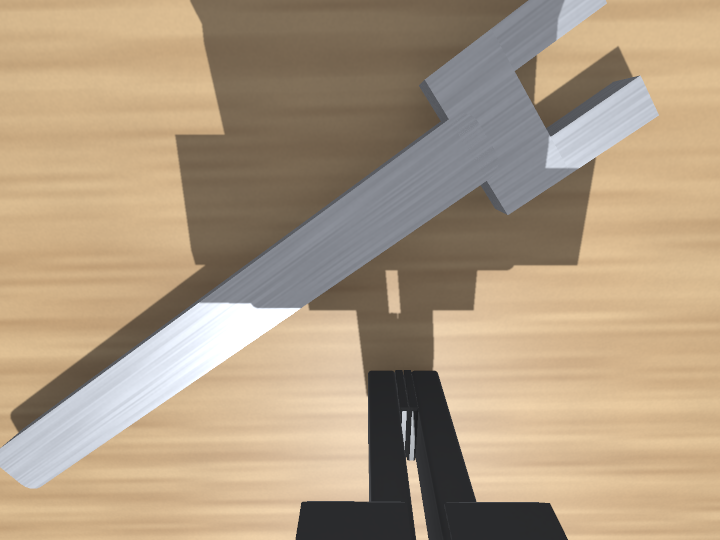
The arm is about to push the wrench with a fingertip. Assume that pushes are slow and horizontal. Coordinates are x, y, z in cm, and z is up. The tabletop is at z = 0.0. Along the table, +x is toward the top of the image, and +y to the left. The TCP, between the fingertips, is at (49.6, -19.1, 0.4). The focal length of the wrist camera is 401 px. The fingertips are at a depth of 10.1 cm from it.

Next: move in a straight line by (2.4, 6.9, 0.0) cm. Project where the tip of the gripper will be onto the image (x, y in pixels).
(109, 304)

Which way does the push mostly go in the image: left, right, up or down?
left

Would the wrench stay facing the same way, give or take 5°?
No
